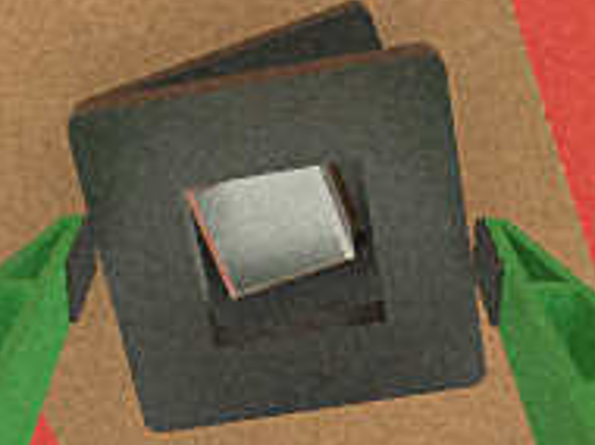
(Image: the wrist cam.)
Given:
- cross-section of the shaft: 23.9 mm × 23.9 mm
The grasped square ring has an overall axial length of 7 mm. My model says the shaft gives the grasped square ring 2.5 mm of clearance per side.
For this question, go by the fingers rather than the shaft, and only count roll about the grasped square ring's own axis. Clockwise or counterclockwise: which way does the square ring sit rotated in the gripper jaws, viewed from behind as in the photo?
Counterclockwise
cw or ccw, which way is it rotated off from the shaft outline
cw
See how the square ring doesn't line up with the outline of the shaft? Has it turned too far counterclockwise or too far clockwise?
clockwise
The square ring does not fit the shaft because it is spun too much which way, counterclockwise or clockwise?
clockwise
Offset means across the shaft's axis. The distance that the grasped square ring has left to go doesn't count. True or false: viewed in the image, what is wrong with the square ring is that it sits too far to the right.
True
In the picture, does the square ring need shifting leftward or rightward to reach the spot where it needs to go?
It needs shifting leftward.
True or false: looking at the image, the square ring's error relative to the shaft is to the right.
True
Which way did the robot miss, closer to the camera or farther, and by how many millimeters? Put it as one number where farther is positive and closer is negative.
-3.2 mm
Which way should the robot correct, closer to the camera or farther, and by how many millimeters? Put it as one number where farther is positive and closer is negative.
+3.2 mm
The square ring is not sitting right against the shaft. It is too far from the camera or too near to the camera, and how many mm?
Too near to the camera, by 3.2 mm.
